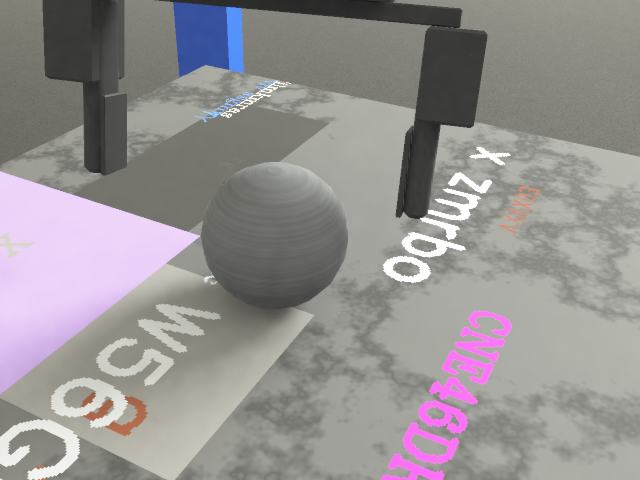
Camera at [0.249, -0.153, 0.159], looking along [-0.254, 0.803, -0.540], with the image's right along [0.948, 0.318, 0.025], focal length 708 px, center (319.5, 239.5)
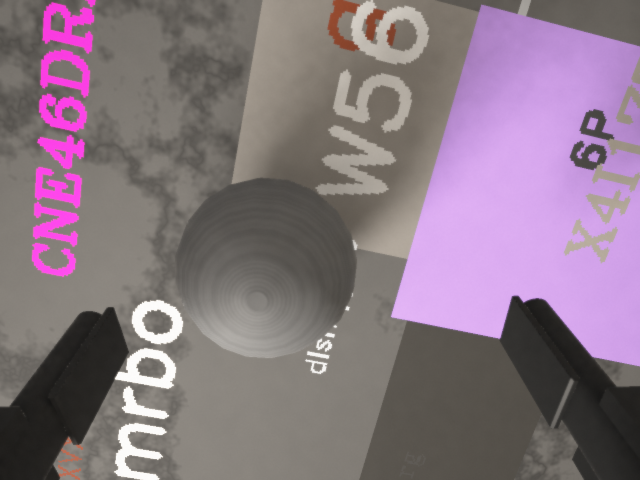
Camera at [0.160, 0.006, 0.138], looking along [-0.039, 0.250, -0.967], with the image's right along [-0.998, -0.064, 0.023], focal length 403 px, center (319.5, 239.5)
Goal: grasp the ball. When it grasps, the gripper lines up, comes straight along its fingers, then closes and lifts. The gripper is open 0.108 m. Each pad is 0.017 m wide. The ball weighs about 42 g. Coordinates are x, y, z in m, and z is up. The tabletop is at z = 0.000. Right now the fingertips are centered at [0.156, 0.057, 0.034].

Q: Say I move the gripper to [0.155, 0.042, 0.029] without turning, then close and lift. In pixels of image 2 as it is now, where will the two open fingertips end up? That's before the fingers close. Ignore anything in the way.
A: [131, 272] and [511, 262]

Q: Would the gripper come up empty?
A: No

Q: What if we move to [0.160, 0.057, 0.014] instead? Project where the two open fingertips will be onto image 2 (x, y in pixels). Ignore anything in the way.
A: [135, 301] and [464, 292]

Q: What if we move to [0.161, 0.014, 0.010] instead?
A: [131, 167] and [477, 159]

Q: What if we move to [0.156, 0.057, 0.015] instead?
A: [148, 302] and [478, 293]
